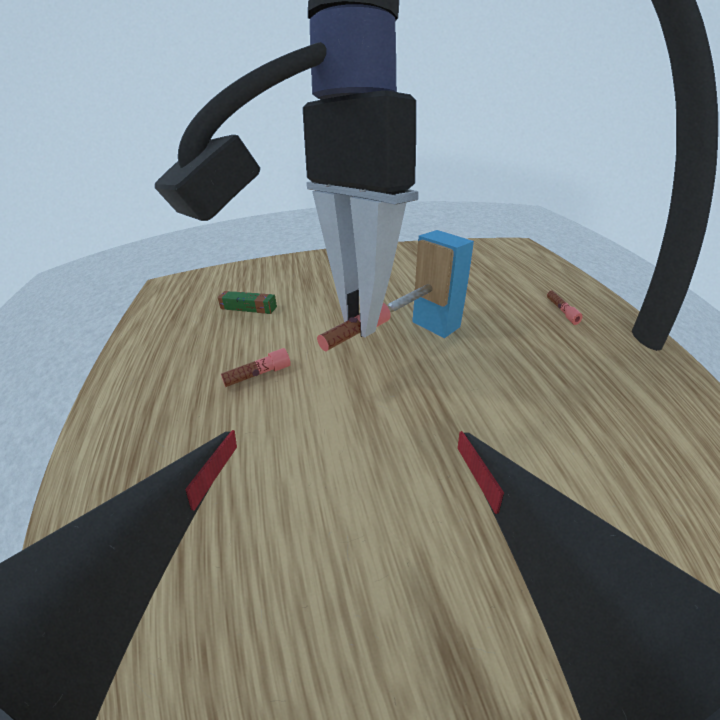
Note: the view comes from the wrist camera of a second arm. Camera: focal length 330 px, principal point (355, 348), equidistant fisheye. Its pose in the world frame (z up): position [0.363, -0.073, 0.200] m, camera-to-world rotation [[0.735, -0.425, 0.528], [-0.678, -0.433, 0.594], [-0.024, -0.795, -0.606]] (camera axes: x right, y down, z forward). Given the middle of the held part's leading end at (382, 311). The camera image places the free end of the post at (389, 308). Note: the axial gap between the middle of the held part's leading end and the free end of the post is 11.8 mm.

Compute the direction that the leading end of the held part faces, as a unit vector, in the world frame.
[1.00, 0.00, 0.00]
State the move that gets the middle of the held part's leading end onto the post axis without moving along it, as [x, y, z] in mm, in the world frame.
[0.0, 2.8, -3.0]
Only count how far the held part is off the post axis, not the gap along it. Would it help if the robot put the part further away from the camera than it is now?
Yes
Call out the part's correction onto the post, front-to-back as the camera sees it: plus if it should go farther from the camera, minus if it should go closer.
+4.1 mm
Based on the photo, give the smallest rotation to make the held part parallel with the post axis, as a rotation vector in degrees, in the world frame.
[0, 0, 0]
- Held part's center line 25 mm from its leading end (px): (361, 322)
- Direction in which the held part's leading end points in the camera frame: [0.73, -0.43, 0.53]
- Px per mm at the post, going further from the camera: 0.7
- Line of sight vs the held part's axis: 51°
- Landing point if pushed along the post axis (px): (392, 306)
